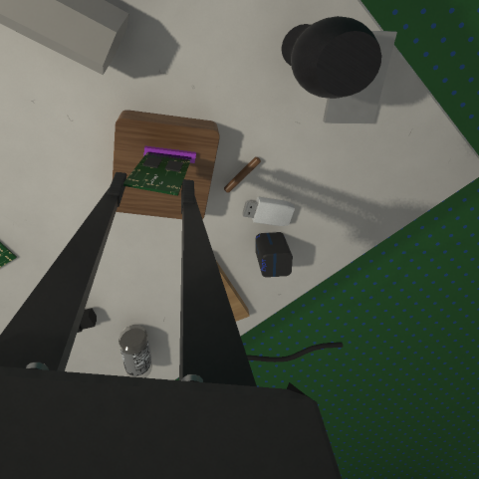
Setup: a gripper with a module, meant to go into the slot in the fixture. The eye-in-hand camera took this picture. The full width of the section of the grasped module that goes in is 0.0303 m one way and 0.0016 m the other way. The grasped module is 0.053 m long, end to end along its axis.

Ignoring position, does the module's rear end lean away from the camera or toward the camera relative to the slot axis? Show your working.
Tip at (168, 157)
50 mm back along its center line: (151, 187)
If it were straight, that would be at (164, 196)
The difference has a component of 7.2 px toward the camera
At about 1.58 px/mm, that's 7.2 / 1.58 = 4.6 mm
Its rear end leans asin(4.6 / 50) = 5° that way, so its tip points away from the camera
So: Toward
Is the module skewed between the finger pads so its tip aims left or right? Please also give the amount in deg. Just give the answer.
Right, 8 degrees
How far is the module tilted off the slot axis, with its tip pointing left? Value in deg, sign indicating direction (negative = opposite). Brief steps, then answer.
Tip at (168, 157)
50 mm back along its center line: (151, 187)
If it were straight, that would be at (164, 196)
The difference has a component of 13.4 px left
At about 1.84 px/mm, that's 13.4 / 1.84 = 7.3 mm
Its rear end leans asin(7.3 / 50) = 8° that way, so its tip points right
So: -8
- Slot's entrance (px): (169, 155)
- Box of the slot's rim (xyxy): [147, 151, 191, 159]
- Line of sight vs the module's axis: 22 degrees
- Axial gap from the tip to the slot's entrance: 4.2 mm
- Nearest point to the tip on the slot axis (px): (169, 158)
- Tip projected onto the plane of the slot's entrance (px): (168, 154)
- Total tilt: 10 degrees
